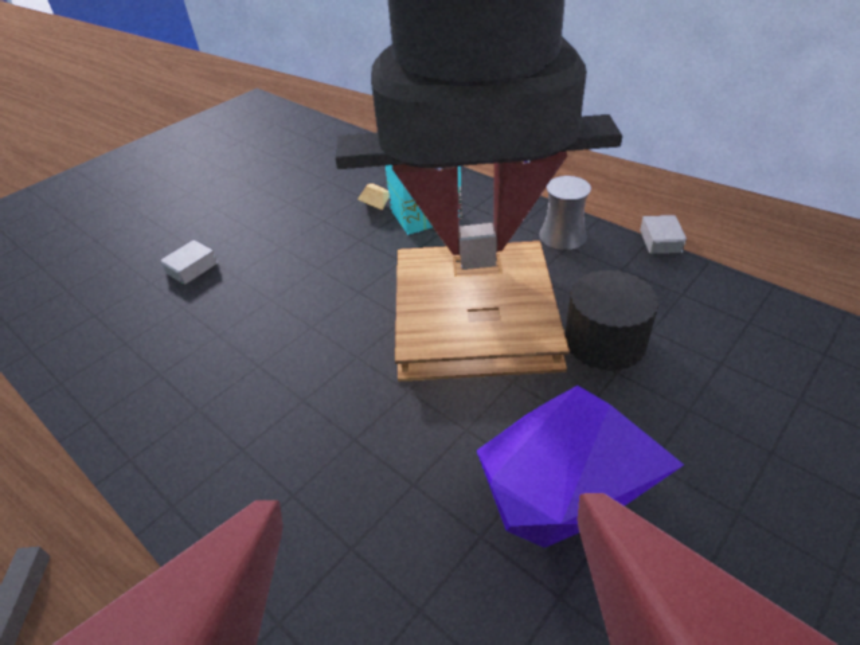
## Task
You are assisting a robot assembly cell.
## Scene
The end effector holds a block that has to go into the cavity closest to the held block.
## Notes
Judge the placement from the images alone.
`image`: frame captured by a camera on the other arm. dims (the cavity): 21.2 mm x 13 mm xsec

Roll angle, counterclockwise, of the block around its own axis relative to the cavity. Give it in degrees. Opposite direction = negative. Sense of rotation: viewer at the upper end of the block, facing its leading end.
1.7

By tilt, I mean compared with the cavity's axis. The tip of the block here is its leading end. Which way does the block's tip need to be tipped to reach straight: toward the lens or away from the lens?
Toward the lens, by 10.4°.

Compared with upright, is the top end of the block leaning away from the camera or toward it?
toward
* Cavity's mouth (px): [477, 265]
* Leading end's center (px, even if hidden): [477, 262]
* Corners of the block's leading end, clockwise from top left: [461, 259], [492, 255], [494, 266], [463, 269]
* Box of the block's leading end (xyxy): [461, 255, 494, 269]
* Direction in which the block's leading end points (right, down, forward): [0.09, 0.59, 0.80]
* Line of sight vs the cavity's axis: 51.2 degrees
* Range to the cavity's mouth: 30.4 cm
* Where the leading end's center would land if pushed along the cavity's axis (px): [477, 264]
